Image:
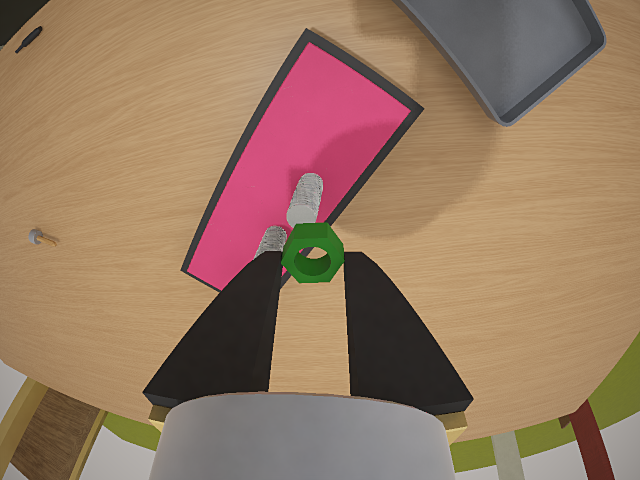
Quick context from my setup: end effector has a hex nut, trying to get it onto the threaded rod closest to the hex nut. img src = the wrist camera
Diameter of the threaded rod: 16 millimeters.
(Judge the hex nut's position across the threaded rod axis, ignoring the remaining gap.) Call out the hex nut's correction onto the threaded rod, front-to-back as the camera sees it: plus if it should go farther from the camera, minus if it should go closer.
-7.2 mm
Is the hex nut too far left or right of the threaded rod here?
right
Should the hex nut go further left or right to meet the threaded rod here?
left
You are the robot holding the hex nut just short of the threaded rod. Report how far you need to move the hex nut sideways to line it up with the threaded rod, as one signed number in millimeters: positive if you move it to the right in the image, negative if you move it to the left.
-9.0 mm
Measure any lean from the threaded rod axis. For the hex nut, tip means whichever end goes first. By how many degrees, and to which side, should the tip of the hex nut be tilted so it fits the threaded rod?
4° to the right
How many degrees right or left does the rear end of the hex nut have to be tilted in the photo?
4° left.
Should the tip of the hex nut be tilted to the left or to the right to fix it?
The tip should be tilted to the right.
